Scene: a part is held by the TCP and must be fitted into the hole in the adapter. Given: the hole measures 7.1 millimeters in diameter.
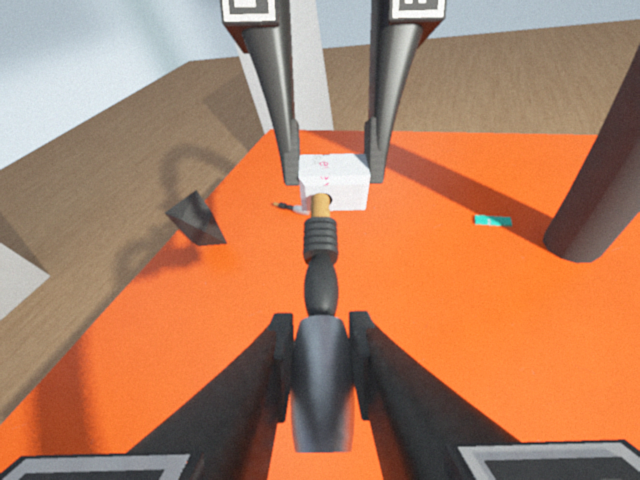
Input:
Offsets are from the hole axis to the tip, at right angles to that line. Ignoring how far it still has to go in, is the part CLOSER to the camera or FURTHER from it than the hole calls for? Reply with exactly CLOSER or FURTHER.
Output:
CLOSER
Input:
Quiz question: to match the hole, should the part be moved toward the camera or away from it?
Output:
Away from it
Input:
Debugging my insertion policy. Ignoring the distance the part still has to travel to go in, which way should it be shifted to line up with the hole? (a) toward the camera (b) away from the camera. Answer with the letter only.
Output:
b
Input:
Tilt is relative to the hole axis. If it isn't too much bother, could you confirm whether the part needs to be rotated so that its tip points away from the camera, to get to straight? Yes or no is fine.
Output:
Yes
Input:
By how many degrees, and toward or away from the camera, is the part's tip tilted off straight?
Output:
4.9 degrees, toward the camera.
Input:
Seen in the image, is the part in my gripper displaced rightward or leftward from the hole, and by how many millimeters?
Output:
Leftward, 1.1 mm
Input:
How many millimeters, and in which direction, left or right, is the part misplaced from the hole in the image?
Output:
1.1 mm, left
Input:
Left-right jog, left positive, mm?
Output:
-1.1 mm
